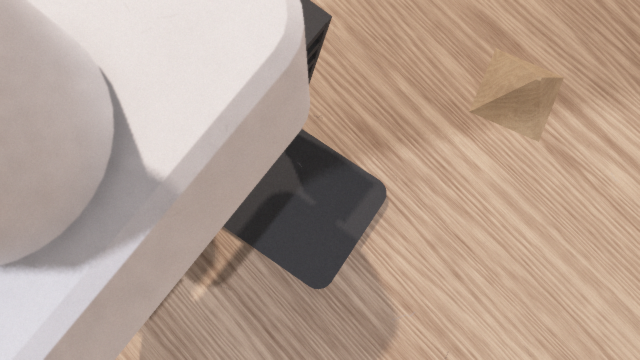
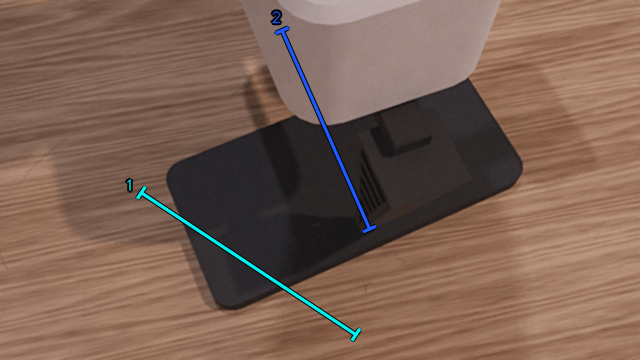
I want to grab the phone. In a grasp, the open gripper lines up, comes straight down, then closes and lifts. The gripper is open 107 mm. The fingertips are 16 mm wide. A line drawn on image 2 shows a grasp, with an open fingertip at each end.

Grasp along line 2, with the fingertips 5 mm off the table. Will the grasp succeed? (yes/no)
no
